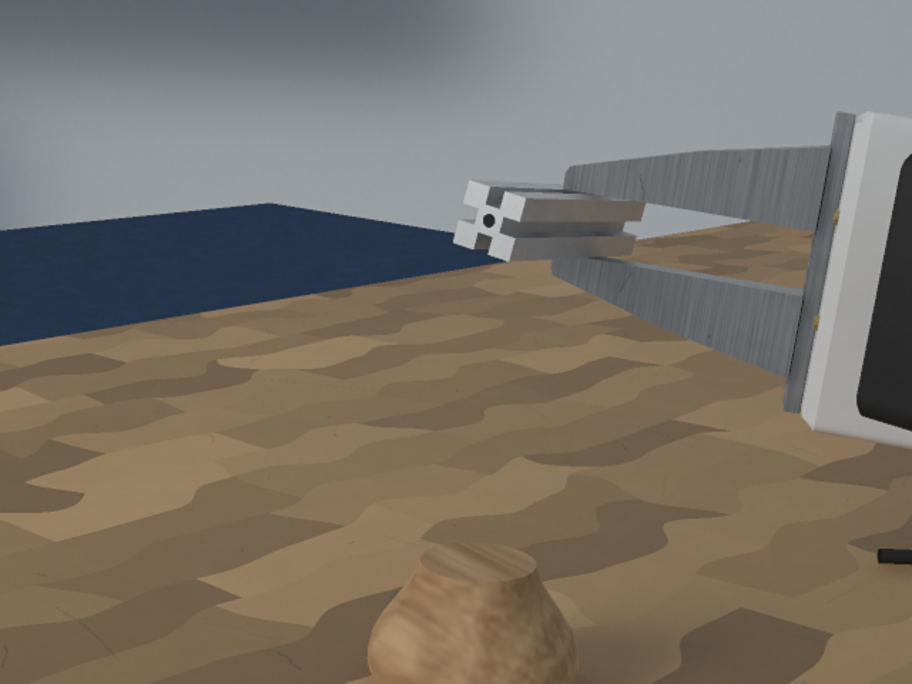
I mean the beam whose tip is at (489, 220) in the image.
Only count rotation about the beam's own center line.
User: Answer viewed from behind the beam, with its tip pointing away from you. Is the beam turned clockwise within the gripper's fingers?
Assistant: no
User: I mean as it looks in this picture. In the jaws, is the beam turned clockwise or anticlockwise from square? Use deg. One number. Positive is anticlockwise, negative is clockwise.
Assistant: -6
